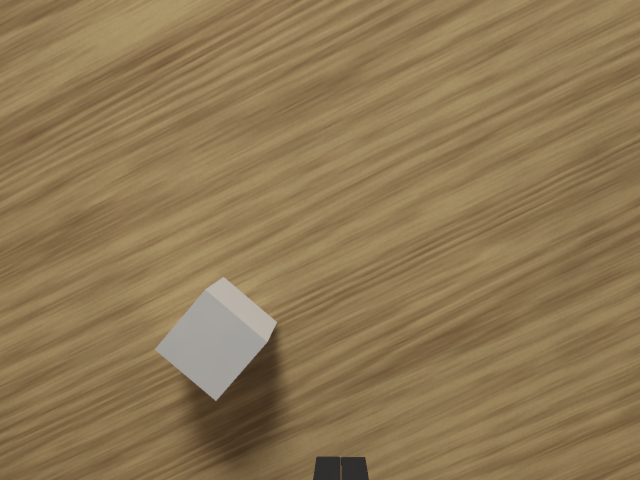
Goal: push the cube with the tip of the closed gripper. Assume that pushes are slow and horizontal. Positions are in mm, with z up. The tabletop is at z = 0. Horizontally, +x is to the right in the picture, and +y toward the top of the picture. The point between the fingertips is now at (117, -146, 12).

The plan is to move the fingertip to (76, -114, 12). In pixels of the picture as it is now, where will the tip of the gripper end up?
(192, 361)

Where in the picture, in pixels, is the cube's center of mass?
(220, 334)

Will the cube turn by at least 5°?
Yes.
